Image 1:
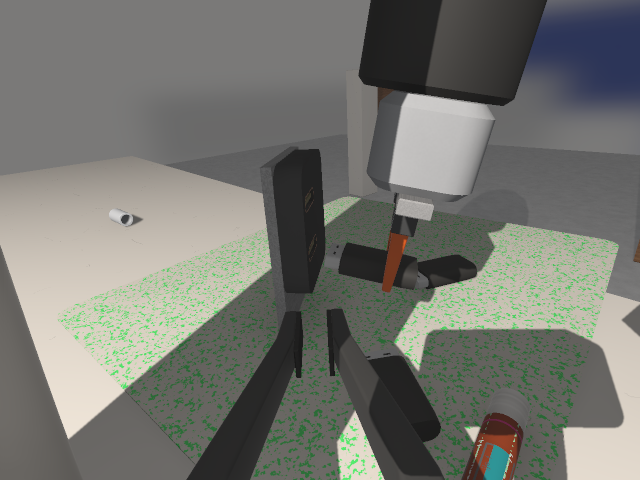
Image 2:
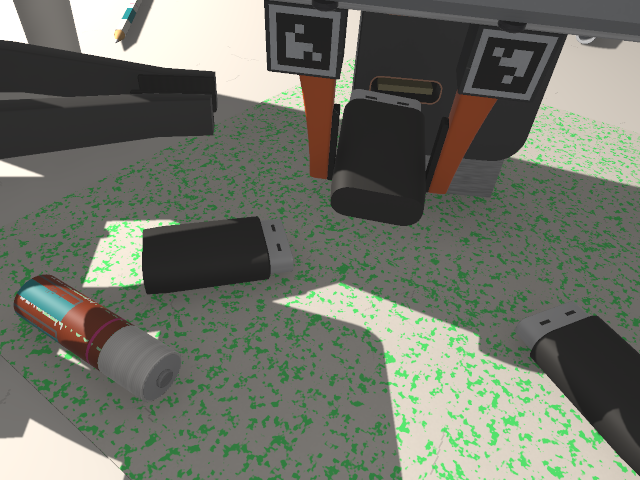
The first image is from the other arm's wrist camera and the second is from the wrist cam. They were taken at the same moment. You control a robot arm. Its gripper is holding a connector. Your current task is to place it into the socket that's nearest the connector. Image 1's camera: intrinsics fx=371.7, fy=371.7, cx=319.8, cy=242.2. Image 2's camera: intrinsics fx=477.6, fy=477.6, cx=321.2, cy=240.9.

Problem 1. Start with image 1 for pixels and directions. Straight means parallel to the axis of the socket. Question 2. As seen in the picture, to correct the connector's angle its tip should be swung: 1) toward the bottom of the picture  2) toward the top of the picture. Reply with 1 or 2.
1

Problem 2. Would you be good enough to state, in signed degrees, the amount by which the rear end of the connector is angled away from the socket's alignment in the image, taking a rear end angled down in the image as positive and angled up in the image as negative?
+12°

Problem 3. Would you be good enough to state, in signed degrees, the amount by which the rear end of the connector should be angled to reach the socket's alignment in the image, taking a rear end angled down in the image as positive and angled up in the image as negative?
-12°

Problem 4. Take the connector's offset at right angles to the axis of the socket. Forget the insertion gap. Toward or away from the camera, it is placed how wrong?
Too much toward the camera

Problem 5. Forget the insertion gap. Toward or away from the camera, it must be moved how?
Away from the camera

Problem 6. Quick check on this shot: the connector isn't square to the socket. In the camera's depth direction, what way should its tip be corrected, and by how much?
Away from the camera, 2°

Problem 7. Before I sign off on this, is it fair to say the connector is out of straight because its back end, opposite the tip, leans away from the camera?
Yes

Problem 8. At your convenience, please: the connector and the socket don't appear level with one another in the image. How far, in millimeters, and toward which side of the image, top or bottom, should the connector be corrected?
Toward the top, 4 mm
